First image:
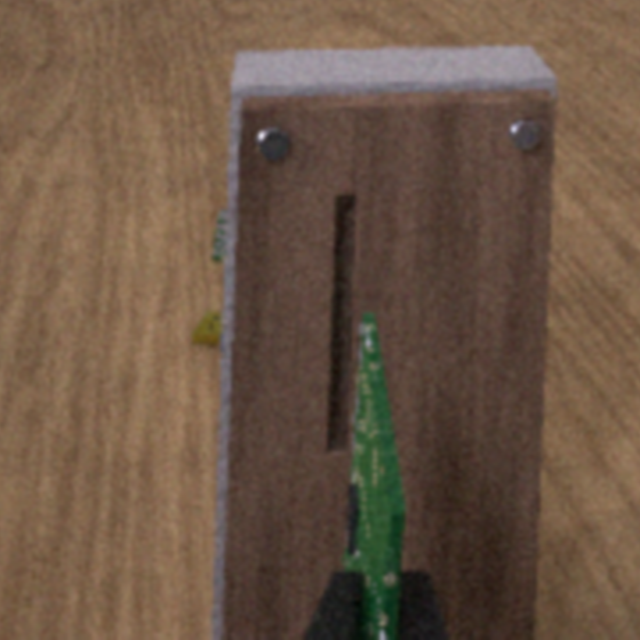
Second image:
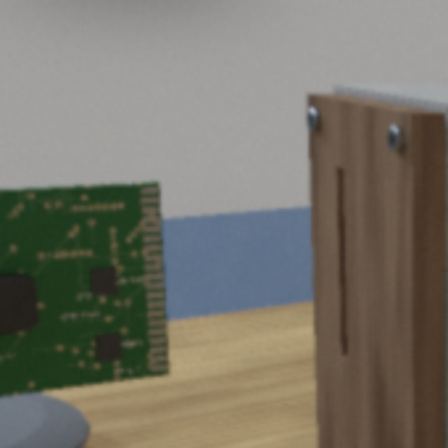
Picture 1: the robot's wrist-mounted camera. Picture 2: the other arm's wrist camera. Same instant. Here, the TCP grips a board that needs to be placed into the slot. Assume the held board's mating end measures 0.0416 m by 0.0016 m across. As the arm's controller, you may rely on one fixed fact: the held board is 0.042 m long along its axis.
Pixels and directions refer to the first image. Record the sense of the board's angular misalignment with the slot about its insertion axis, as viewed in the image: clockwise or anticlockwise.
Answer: clockwise
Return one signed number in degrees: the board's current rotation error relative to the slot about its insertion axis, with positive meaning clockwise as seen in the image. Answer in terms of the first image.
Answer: 2
